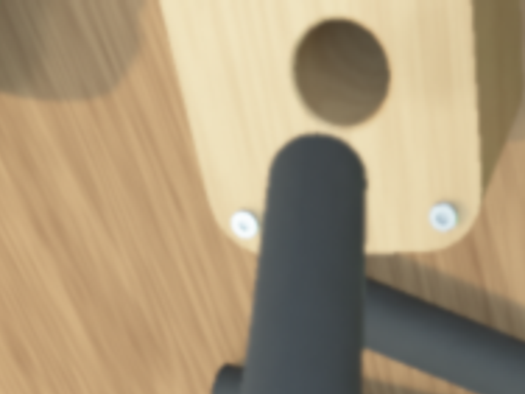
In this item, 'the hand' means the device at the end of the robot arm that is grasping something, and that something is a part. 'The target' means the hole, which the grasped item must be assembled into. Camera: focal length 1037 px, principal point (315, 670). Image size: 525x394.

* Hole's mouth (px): (340, 75)
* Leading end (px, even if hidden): (317, 178)
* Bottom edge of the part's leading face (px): (318, 218)
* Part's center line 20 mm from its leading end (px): (310, 277)
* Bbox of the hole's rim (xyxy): [292, 19, 389, 128]
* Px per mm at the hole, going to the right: 7.2
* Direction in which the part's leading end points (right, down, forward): [0.04, -0.83, 0.56]
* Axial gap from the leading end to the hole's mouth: 21 mm
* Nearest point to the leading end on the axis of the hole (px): (293, 143)
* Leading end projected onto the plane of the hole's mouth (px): (361, 108)

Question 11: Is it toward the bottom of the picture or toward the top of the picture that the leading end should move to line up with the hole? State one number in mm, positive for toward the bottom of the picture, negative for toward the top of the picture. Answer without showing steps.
-4

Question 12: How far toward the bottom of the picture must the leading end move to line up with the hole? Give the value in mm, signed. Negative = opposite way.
-4

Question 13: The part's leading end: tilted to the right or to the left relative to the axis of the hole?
Left

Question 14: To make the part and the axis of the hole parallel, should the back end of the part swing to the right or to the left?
Left

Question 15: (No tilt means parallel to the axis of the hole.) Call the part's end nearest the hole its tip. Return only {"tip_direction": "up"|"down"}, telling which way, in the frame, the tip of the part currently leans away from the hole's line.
{"tip_direction": "up"}
